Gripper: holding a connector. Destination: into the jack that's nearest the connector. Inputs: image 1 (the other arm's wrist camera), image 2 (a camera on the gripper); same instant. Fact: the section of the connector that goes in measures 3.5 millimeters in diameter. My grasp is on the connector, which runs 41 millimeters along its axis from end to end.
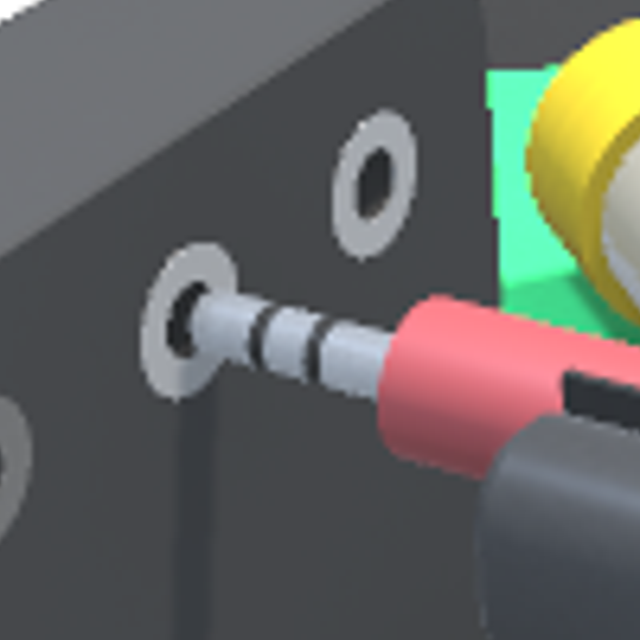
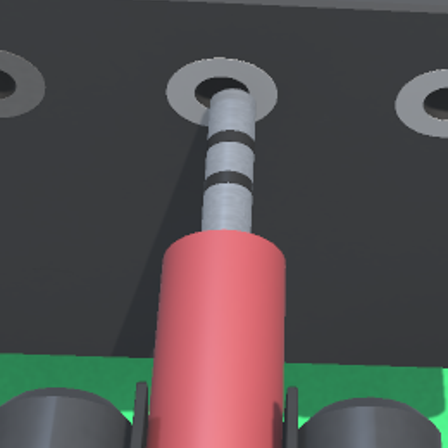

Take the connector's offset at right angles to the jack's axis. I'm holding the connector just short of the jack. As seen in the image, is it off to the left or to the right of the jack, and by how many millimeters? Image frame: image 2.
To the right, 0.9 mm

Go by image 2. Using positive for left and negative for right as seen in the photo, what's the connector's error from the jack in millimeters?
-0.9 mm

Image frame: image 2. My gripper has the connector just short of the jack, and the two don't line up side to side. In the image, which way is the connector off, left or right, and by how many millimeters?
Right, 0.9 mm
